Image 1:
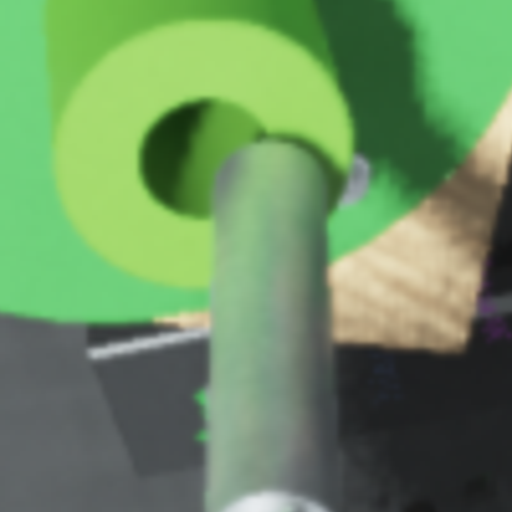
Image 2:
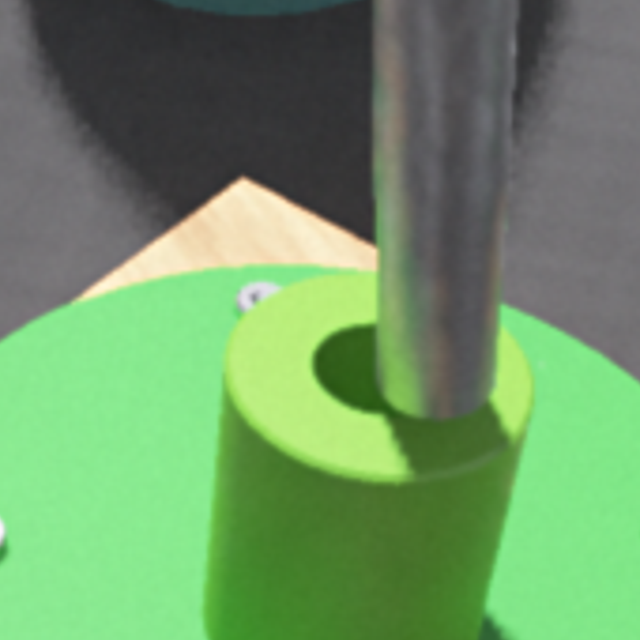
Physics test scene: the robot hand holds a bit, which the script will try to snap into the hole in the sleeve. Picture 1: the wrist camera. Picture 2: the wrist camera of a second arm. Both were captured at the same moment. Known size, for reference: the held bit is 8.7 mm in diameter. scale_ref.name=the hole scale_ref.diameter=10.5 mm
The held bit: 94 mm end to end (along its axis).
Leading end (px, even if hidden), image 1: (270, 183)
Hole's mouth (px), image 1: (205, 158)
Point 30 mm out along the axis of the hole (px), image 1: (243, 367)
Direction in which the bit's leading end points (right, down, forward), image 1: [-0.03, -0.43, 0.90]
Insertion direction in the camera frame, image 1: [-0.13, -0.35, 0.93]
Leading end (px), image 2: (436, 385)
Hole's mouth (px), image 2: (381, 368)
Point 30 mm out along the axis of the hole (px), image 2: (440, 8)
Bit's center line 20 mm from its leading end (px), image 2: (442, 159)
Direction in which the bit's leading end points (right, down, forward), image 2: [0.01, 0.64, 0.77]
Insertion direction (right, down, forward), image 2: [-0.11, 0.66, 0.74]
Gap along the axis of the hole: 1.8 mm
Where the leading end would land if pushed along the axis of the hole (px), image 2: (433, 403)
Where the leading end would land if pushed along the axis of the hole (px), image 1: (267, 172)
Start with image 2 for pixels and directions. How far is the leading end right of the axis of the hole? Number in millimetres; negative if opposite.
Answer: 4.2
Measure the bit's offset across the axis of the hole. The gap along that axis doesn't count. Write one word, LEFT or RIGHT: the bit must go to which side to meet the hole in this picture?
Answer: LEFT
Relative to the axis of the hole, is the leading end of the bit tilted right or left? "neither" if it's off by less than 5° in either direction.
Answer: Right
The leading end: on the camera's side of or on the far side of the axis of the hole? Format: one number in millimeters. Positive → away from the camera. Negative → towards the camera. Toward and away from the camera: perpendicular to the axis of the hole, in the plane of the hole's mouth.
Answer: -2.8
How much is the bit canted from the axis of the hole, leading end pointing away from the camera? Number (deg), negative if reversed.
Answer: 3.1
